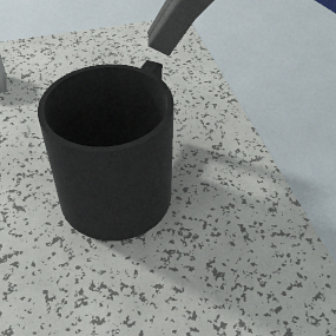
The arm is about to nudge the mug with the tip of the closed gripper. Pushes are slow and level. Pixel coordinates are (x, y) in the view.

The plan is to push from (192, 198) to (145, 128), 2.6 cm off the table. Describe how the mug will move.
It slides, and turns counterclockwise by about 40° (seen from above).

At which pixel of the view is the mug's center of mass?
(116, 153)

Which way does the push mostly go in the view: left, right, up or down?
up
